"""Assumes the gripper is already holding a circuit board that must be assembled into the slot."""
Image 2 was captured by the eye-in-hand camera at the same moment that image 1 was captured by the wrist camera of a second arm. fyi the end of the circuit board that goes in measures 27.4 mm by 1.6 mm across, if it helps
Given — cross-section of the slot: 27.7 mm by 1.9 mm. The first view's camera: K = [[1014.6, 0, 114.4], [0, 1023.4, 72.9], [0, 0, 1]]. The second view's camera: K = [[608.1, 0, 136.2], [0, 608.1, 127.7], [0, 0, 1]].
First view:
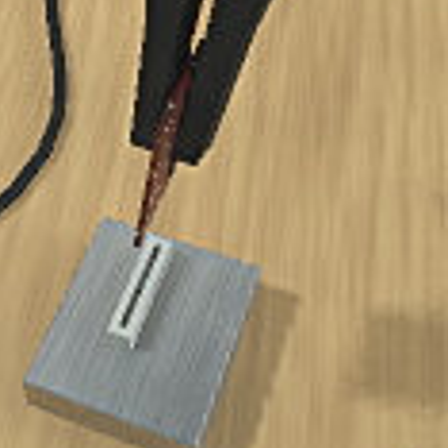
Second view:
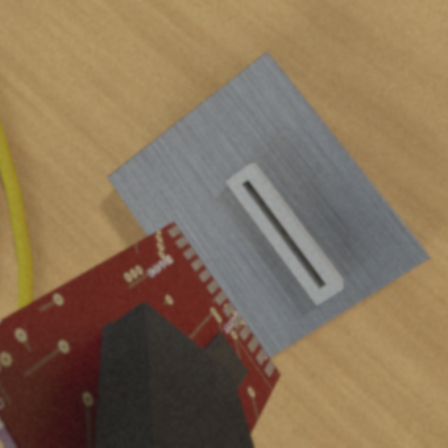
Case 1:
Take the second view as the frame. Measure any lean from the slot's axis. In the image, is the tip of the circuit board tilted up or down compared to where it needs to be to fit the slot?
up
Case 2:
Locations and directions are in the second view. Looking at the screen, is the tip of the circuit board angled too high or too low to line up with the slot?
Too high
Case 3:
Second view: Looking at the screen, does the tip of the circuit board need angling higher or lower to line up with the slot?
Lower
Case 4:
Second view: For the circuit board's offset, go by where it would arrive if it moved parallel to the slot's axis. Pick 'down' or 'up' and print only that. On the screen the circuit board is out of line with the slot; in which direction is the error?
down
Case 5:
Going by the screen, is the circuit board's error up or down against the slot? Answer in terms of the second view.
The error is down on the screen.
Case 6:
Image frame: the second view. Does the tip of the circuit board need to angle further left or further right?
Further left
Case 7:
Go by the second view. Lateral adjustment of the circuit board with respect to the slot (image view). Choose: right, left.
Right
